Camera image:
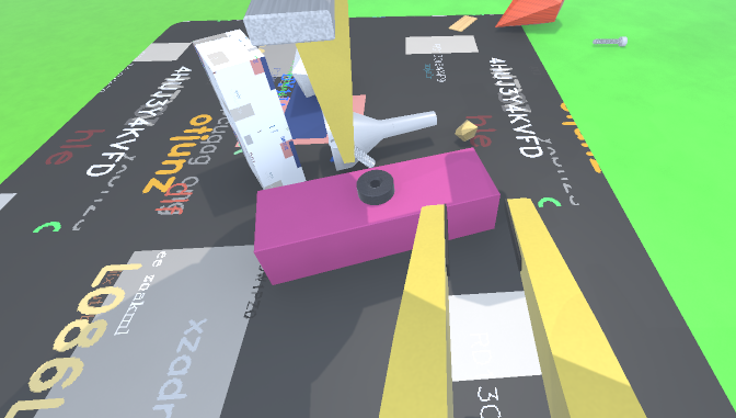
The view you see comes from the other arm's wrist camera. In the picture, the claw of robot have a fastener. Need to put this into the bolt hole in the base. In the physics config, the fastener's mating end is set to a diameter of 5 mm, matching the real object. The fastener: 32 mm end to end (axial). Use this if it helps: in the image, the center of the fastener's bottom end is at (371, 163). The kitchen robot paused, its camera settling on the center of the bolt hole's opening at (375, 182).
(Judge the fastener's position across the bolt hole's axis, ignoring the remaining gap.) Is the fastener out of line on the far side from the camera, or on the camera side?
On the far side from the camera, 12.6 mm.

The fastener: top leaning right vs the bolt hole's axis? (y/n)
no

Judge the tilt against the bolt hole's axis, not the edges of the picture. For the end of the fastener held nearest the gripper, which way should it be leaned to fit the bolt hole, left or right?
right

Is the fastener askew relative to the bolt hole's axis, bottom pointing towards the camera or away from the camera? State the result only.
away

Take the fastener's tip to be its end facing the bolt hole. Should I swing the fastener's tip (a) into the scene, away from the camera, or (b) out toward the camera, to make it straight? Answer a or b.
b
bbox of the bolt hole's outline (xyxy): [369, 178, 380, 186]
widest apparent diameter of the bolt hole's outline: 11 px
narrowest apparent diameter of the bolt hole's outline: 8 px
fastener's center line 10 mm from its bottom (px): (361, 156)
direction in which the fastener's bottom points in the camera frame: [0.34, 0.37, 0.86]
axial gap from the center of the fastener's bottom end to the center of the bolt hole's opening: 1.3 mm
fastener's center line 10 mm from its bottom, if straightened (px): (369, 149)
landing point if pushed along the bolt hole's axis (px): (371, 165)
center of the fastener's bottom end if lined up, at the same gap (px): (374, 180)
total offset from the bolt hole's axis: 12.6 mm
